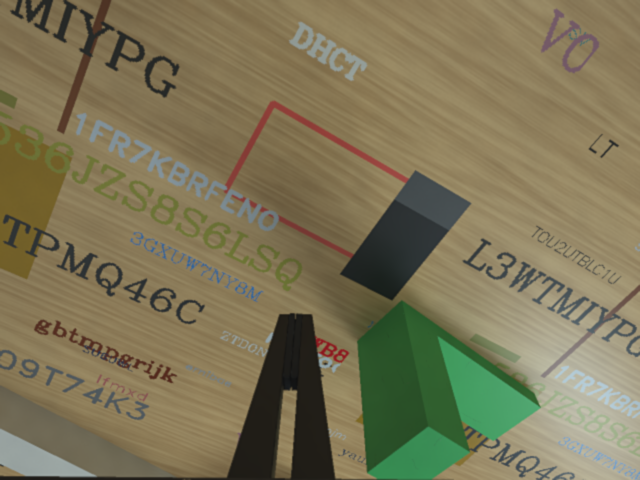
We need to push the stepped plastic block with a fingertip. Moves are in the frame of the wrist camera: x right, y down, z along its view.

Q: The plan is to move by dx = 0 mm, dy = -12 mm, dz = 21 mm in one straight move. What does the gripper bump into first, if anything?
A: Nothing

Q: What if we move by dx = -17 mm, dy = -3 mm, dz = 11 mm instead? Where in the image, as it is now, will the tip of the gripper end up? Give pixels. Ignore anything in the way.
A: (249, 306)

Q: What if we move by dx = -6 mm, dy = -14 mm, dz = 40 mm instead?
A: (285, 268)

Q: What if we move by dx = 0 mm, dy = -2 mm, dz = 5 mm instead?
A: (296, 312)
